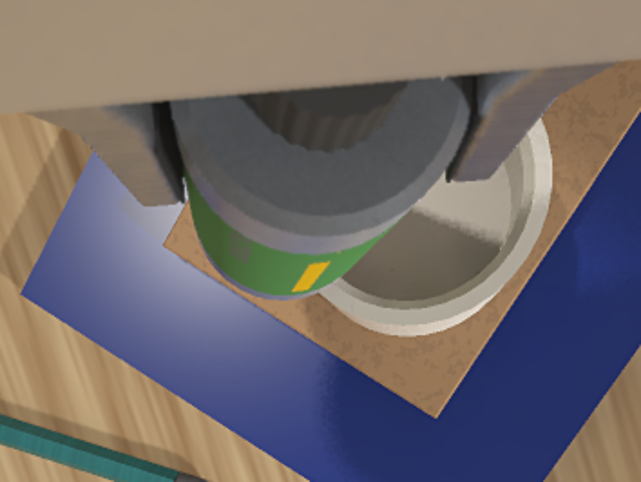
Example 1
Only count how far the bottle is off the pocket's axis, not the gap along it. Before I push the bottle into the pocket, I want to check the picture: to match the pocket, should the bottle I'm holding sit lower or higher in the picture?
higher

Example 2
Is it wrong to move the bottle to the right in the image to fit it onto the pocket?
No

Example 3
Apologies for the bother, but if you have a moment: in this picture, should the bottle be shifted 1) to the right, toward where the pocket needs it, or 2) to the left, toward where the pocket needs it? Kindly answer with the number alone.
1

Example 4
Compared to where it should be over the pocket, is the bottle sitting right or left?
left

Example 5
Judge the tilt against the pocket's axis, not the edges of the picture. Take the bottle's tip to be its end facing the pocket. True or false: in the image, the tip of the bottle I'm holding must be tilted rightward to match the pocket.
True

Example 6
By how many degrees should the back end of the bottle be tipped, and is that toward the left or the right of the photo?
13°, toward the left.

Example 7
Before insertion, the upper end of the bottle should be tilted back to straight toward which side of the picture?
Left
